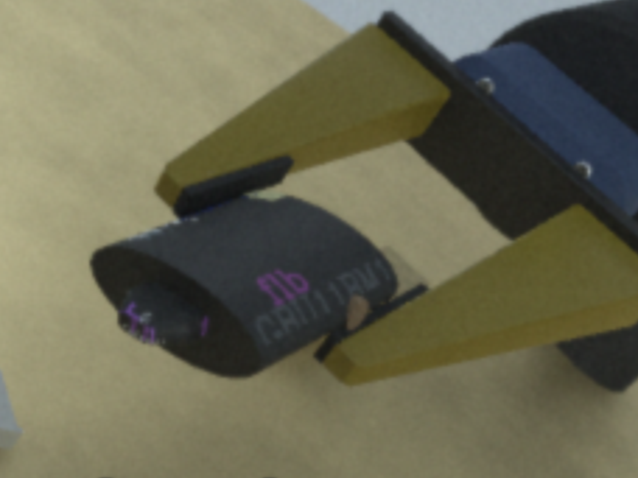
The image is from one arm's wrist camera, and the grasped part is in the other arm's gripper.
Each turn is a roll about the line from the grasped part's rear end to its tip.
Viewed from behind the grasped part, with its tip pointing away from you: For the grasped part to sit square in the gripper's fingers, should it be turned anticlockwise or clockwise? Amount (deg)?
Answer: 17° anticlockwise
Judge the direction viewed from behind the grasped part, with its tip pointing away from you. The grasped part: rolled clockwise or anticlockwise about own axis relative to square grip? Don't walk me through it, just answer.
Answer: clockwise
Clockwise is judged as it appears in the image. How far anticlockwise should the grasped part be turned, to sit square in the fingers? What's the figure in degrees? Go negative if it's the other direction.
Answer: -17
